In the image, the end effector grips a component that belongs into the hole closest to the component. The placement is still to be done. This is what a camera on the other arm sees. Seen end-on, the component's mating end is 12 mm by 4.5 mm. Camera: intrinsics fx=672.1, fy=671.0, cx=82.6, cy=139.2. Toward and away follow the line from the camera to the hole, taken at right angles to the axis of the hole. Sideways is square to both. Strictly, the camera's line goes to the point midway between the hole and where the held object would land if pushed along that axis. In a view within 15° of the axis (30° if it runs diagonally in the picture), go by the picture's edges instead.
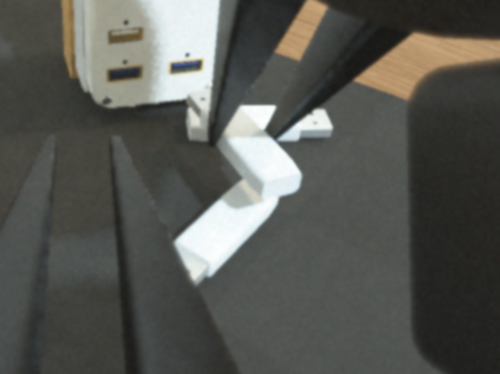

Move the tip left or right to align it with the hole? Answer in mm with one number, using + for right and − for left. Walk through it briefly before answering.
Tip at (201, 94), hole at (186, 66)
Gap along the axis ≈ 19.0 mm
Pushed straight in, it lands at (186, 66)
Its miss has a component of 0.0 px left
Scale that way ≈ 2.69 px/mm
Offset = 0.0 / 2.69 = 0.0 mm
=> 0.0

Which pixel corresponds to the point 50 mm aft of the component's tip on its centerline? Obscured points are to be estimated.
(277, 181)

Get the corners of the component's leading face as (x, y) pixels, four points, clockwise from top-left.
(186, 92), (217, 85), (216, 96), (186, 102)

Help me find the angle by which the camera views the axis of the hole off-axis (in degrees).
37°

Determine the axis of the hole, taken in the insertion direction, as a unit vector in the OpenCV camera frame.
[-0.18, -0.61, 0.77]

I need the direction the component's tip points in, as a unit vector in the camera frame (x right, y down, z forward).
[-0.32, -0.57, 0.76]

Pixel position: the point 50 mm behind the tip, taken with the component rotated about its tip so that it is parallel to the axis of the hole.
(254, 187)
